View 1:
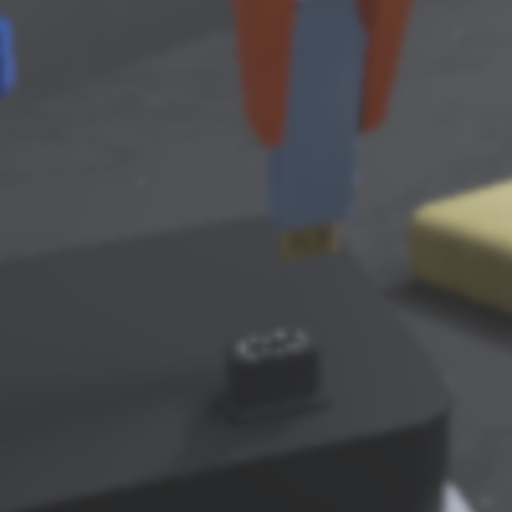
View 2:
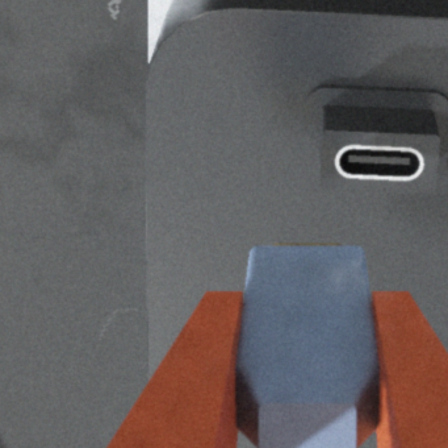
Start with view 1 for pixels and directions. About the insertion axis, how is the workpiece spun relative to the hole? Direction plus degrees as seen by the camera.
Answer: CCW 3°

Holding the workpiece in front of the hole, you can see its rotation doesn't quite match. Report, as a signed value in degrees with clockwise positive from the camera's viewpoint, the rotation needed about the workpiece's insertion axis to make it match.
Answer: +3 degrees

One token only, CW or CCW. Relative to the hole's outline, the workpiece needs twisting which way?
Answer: CW

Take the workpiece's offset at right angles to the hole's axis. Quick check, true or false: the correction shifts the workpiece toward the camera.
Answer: True

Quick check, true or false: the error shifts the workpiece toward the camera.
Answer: False

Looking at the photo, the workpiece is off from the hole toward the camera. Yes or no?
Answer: No

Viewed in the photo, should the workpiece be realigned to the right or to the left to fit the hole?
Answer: Left

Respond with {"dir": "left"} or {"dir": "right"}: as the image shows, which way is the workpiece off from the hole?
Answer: {"dir": "right"}

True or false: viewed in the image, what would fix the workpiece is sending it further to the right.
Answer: False

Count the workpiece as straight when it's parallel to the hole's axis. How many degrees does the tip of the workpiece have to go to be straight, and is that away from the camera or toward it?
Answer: 8°, toward the camera

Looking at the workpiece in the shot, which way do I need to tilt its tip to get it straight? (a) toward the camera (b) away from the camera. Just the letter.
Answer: a

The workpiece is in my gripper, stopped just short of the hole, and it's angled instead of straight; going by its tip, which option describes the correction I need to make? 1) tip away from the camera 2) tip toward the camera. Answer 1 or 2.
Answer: 2

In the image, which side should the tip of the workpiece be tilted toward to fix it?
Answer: Right
